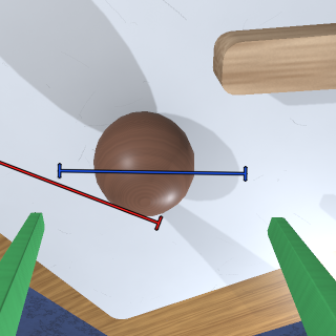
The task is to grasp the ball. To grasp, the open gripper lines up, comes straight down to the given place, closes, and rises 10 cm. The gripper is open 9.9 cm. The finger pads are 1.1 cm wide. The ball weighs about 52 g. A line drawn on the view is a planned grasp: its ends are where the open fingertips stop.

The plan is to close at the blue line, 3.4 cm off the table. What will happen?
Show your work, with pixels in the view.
Open fingertips: (59, 170) and (245, 173)
Way in: clear.
The fingers overlap it by 2.1 cm from their tips.
Width at the pads: 5.3 cm
Once gripped, the pads press on it about 10° from head-on.
Weight: about 52 g
Center of mass: (143, 161), 0.1 cm horizontally from the middle of where it's gripped
The pads can hold that.
Answer: It's held firmly, and lifts cleanly.
